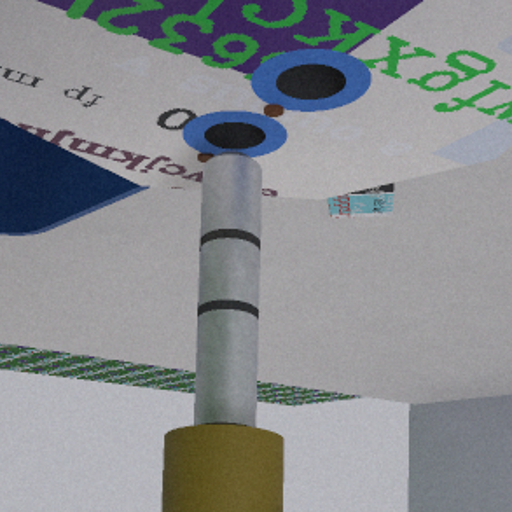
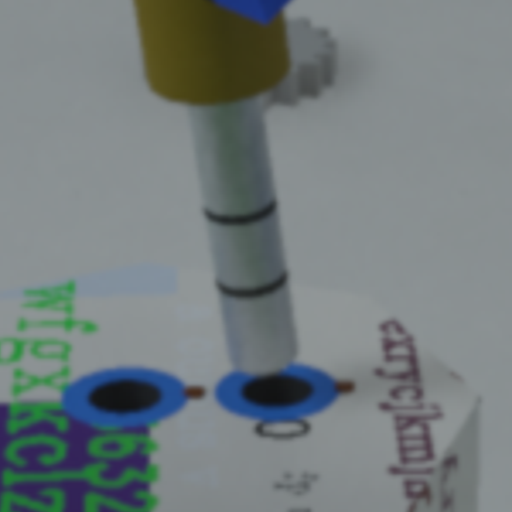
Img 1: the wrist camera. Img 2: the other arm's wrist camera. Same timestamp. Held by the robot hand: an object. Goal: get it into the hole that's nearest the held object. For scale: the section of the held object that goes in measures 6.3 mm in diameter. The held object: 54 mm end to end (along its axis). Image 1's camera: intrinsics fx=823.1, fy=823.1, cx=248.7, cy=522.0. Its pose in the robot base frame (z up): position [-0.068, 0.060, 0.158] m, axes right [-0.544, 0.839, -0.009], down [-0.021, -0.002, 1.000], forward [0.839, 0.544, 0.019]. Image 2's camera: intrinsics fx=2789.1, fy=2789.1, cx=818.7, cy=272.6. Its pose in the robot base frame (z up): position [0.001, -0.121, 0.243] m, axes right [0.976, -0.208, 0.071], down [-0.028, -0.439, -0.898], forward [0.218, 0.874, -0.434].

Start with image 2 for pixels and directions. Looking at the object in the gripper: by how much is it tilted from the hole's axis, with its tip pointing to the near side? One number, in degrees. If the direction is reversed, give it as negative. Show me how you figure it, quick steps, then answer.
If it were straight, the object would be seen about 62° from end-on
It's seen about 57° from end-on
Its rear end leans 62 - 57 = 5° to the near side, so its tip points to the far side
Final answer: -5
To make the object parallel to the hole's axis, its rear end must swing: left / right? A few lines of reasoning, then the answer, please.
Tip at [265, 362]
30 mm back along its center line: [219, 70]
If it were straight, that would be at [259, 54]
The difference has a component of 40.5 px left
At about 11.95 px/mm, that's 40.5 / 11.95 = 3.4 mm
Its rear end leans asin(3.4 / 30) = 7° that way, so its tip points right
Final answer: Right
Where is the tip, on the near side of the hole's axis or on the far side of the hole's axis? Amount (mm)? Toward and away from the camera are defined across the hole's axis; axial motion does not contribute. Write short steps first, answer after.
Image 2: tip at [265, 362], hole at [277, 391]
Image 1: tip at [232, 163], hole at [234, 135]
Let g be the gap along the axis, d the offset away from image 2's camera, and s the offset to the right in image 2
s ≈ -1.0 mm
In image 2 it looks 2.6 mm out along the axis: 0.88 g + 0.48 d = 2.6
In image 1 it looks -0.2 mm across the axis (right is positive): 0.84 d - 0.55 s = -0.2
Solving: g = 3.4 mm, d = -0.9 mm
Final answer: Near side, 0.9 mm
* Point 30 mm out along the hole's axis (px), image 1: [232, 414]
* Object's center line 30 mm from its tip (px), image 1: [224, 439]
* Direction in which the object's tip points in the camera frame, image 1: [0.03, -0.99, 0.13]
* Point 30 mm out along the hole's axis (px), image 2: [272, 87]
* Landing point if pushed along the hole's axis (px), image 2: [265, 396]
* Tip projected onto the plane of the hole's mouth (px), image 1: [233, 130]
